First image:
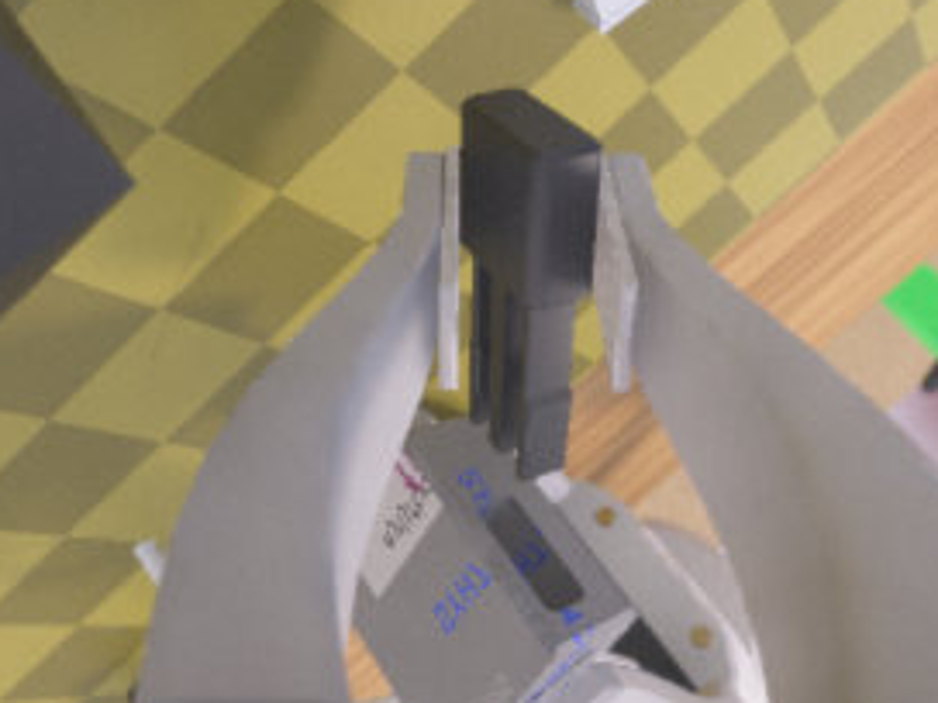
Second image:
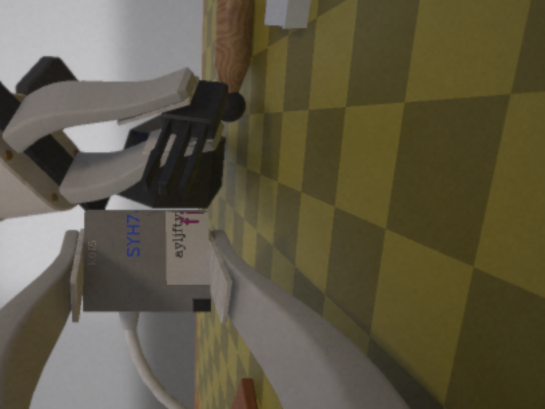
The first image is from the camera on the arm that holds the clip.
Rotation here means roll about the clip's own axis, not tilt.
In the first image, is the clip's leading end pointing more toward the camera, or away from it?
away
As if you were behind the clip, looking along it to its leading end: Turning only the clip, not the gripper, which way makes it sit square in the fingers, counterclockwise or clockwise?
clockwise
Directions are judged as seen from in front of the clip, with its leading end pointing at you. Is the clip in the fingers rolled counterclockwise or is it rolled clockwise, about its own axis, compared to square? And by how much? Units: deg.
27.4° clockwise
